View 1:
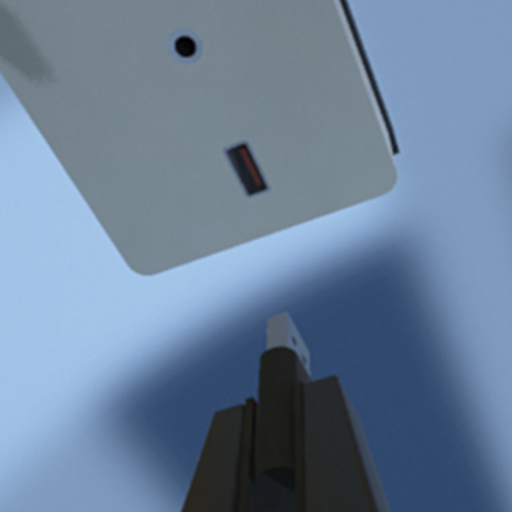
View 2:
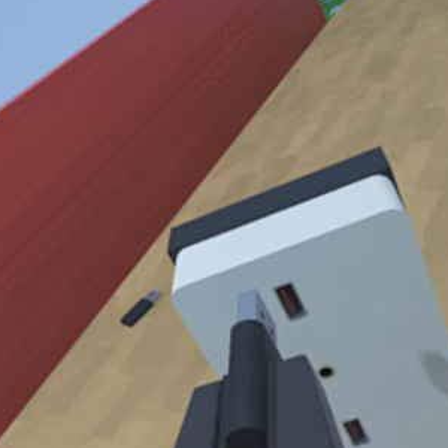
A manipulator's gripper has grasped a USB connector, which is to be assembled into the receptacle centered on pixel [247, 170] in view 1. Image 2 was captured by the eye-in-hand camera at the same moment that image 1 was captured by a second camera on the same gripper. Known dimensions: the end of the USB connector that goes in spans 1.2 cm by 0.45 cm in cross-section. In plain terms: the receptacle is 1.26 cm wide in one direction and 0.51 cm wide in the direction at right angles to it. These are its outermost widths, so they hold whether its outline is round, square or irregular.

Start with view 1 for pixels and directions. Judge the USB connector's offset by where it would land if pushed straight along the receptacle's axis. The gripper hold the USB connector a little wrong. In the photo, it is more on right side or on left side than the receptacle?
Right side
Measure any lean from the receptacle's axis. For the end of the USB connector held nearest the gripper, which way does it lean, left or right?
right
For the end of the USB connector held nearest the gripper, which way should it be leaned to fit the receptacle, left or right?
left
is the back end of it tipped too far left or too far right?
right
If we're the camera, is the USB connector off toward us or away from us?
away from us
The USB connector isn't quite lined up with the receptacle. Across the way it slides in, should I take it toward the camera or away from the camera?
toward
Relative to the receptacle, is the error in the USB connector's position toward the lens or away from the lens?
Away from the lens
